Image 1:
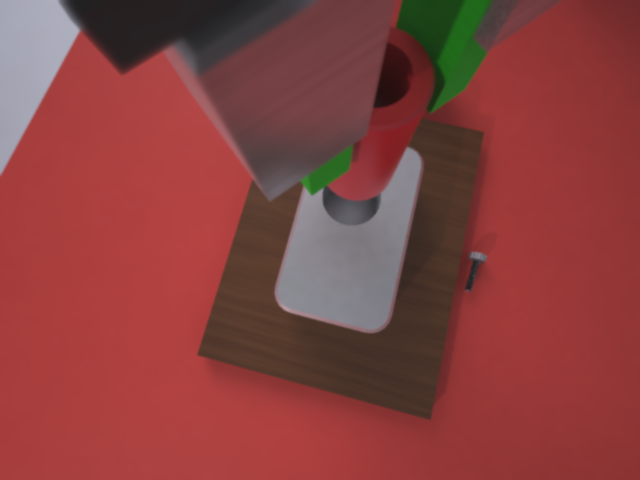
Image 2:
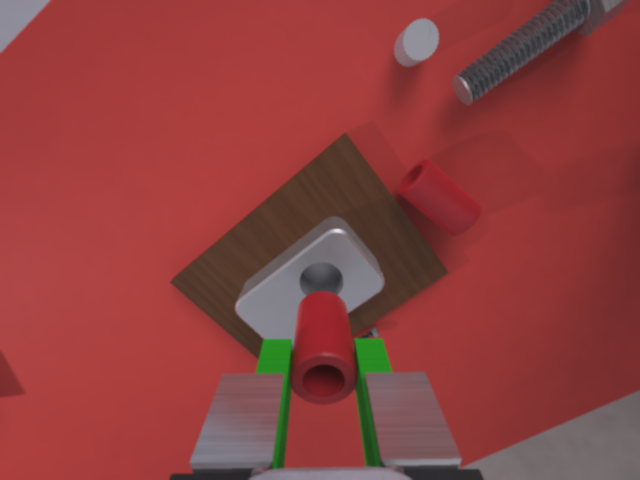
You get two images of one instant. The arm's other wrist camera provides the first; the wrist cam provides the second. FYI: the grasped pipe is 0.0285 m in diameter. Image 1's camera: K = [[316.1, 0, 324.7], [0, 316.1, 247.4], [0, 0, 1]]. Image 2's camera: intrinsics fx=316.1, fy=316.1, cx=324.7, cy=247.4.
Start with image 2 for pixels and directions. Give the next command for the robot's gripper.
It's lined up and straight, so slide it straight in.
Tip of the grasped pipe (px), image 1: (357, 165)
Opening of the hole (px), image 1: (351, 197)
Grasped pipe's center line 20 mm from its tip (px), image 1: (362, 139)
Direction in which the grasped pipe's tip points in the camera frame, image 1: [0.02, 0.18, 0.98]
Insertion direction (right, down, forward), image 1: [0.02, 0.18, 0.98]
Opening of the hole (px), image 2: (321, 282)
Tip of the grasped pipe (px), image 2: (322, 313)
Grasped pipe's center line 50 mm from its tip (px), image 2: (323, 381)
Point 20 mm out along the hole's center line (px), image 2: (322, 297)
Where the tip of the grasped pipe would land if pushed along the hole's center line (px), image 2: (321, 282)
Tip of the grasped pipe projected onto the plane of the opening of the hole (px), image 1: (351, 197)
